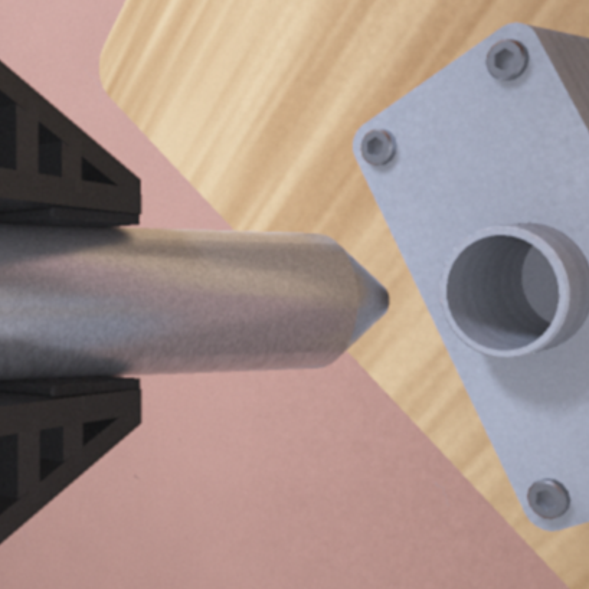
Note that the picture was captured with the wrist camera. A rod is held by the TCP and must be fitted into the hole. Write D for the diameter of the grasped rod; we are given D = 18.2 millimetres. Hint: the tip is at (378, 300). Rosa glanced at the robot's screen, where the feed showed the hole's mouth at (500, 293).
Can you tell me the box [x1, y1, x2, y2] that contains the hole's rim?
[446, 235, 558, 350]

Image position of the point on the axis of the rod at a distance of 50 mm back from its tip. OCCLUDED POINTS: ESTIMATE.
(43, 301)

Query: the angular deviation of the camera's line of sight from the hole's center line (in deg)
25 deg

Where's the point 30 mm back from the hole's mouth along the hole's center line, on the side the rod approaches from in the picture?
(403, 313)

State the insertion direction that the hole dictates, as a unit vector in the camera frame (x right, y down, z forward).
[0.71, -0.11, 0.70]

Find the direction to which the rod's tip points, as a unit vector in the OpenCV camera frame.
[0.90, -0.01, 0.44]

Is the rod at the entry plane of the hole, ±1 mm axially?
no

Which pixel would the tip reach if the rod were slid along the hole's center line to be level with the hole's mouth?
(481, 281)

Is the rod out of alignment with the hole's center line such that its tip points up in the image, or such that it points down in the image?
down

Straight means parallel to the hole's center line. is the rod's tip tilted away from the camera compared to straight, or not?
no

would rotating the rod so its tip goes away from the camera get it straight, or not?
yes

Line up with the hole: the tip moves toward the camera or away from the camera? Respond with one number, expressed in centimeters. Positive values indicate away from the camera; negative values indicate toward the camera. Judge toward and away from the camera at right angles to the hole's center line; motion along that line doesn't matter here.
-0.3

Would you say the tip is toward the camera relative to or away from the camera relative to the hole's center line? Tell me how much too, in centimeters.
away, 0.3 cm

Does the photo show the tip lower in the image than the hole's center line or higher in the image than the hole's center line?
higher

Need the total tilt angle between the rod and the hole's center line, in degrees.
20 deg

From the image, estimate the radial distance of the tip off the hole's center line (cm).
0.4 cm
